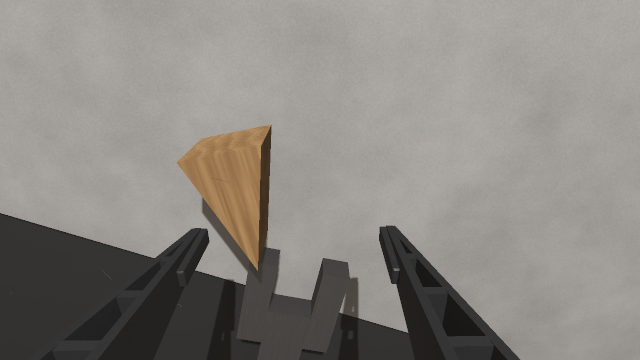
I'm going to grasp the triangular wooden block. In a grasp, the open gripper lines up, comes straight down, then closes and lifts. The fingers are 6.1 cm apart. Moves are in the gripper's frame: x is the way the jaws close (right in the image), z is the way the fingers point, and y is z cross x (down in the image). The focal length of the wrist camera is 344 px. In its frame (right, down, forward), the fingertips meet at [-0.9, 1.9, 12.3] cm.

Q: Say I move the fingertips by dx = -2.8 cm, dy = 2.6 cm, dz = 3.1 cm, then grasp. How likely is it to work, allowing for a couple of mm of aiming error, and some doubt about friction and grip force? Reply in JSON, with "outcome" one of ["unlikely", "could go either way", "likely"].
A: {"outcome": "likely"}

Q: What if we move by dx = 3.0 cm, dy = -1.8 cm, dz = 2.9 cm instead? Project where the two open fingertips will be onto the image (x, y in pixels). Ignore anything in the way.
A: [294, 159] and [441, 157]
